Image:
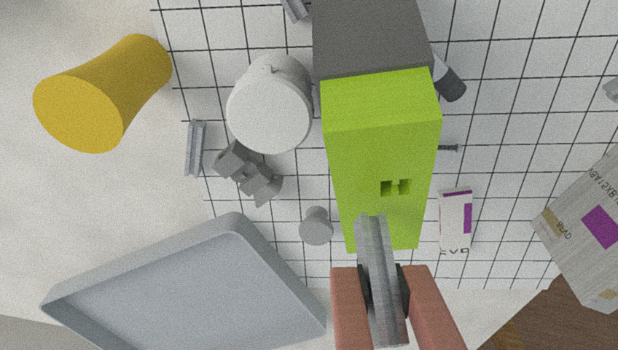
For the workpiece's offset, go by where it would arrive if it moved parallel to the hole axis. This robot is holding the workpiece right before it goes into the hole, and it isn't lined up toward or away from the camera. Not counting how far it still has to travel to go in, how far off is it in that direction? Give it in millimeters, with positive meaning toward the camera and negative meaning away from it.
-7.0 mm
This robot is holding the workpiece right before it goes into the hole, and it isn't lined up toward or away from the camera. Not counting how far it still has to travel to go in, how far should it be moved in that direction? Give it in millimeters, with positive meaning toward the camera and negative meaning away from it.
+7.0 mm
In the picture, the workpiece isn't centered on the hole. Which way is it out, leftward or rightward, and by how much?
Leftward, 11.4 mm
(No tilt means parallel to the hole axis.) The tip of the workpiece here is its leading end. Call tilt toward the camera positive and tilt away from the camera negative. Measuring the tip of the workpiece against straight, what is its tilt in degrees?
+5.7°
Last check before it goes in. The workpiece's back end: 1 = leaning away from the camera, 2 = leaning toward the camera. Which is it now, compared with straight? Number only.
1
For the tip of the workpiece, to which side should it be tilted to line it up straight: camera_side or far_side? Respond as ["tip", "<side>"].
["tip", "far_side"]
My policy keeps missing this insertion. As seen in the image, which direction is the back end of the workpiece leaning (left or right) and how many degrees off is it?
Right, 2.1 degrees
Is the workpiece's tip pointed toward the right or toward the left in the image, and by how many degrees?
Toward the left, 2.1°
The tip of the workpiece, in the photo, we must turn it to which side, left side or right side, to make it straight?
right
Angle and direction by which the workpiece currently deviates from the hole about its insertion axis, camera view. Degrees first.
19.6° clockwise
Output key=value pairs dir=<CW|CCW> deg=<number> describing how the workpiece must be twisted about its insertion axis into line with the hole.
dir=CCW deg=19.6
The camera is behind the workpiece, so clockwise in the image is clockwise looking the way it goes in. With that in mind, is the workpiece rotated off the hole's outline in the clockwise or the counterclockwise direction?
It's rotated off in the clockwise direction.
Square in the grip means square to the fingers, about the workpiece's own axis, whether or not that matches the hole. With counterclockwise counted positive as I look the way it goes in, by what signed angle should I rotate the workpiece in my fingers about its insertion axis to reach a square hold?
11.2°
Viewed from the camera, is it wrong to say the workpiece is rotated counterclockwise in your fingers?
Yes
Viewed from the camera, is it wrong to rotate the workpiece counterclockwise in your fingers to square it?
No
